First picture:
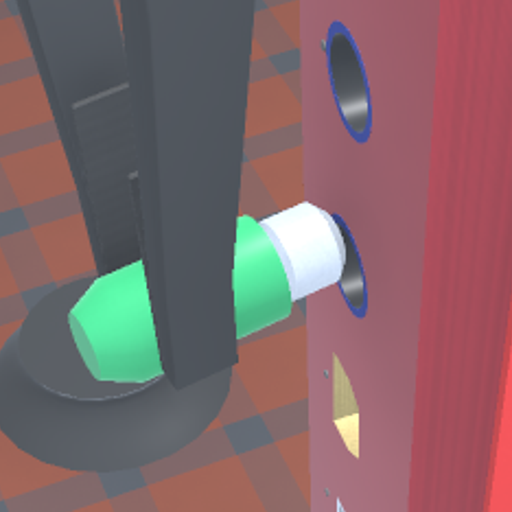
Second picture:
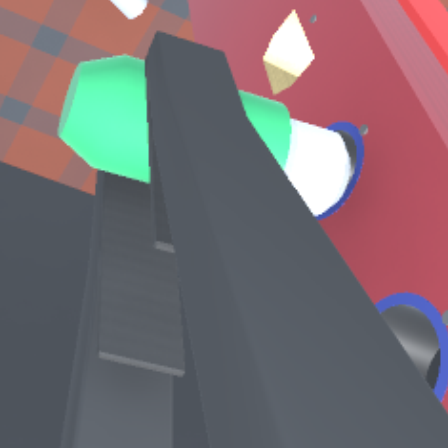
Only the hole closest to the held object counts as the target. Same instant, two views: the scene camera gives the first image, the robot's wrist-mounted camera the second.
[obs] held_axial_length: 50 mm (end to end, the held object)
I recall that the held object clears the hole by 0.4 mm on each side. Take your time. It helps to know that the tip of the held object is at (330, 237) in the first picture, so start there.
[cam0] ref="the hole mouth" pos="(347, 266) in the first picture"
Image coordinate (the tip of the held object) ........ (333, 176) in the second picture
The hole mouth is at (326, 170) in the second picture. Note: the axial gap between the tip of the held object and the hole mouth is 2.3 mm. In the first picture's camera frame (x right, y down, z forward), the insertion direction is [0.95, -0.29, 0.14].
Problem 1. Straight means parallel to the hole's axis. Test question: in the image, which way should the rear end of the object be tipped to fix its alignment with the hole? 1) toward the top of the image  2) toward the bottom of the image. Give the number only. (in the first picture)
1

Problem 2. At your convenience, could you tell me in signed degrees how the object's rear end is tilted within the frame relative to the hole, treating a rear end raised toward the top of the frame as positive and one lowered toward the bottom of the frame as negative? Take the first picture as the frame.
-8°

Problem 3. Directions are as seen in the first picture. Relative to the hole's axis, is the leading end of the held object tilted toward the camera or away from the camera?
away

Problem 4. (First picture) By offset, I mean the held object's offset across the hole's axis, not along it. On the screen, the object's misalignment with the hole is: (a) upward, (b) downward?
(a) upward

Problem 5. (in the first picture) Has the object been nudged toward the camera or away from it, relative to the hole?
Toward it
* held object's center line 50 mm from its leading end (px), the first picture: (86, 345)
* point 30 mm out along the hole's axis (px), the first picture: (194, 309)
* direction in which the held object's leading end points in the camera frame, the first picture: [0.88, -0.42, 0.22]
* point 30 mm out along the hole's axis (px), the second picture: (194, 109)
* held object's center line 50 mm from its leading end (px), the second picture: (71, 100)
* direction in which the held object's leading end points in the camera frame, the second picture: [0.94, 0.28, 0.18]
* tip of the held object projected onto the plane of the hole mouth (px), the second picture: (343, 181)
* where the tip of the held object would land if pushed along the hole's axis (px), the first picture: (342, 234)
